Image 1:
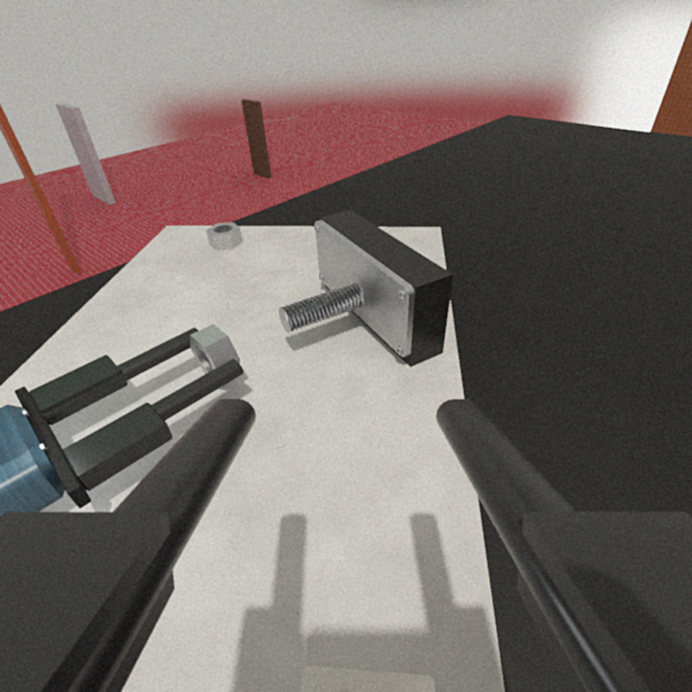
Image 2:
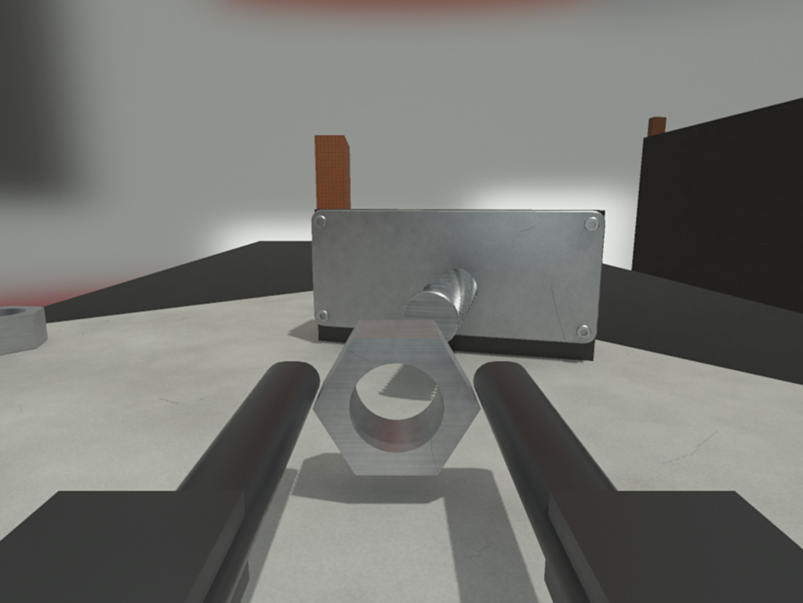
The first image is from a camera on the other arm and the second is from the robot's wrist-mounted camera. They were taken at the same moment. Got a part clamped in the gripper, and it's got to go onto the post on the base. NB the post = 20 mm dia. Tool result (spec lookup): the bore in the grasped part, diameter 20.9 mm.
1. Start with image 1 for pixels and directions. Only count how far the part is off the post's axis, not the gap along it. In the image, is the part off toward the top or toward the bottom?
Bottom
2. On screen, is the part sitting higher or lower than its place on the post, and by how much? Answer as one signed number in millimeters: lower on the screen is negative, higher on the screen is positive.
-5.0 mm
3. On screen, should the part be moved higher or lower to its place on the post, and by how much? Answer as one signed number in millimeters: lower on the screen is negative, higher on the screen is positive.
+5.0 mm
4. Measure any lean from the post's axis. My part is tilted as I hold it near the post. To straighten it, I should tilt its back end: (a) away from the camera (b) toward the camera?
a
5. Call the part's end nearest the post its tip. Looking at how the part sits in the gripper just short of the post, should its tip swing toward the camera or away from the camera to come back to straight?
Its tip should swing 12° toward the camera.
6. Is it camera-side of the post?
No.
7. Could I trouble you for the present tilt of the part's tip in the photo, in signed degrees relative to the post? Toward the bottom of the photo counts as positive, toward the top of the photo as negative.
-9°
